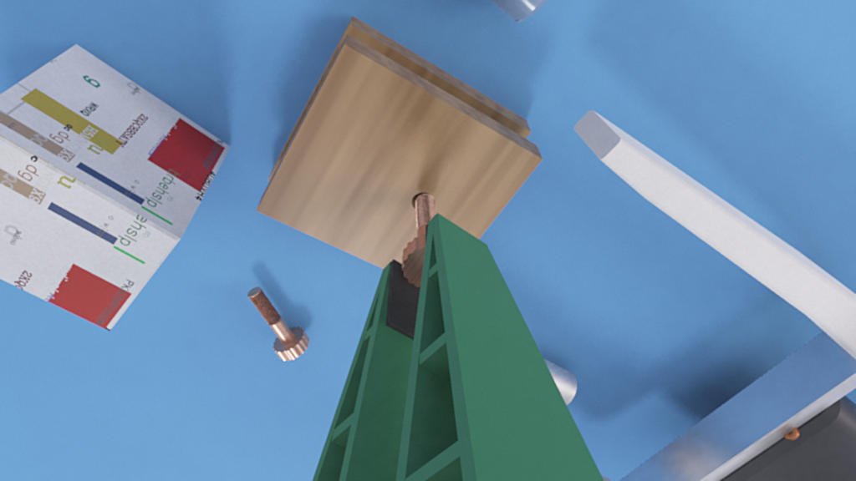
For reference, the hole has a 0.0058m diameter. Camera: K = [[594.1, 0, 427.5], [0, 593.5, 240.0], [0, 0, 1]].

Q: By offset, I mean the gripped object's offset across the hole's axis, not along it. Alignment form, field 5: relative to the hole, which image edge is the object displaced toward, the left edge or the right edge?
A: Right edge

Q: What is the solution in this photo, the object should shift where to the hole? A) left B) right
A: A

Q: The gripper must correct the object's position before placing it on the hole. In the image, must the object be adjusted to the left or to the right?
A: To the left

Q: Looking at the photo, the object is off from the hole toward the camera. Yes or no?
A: Yes

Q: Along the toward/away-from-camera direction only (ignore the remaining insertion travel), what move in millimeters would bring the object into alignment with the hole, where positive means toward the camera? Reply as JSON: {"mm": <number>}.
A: {"mm": -1.7}

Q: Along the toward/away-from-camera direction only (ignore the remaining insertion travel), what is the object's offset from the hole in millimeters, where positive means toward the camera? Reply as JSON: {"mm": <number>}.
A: {"mm": 1.7}
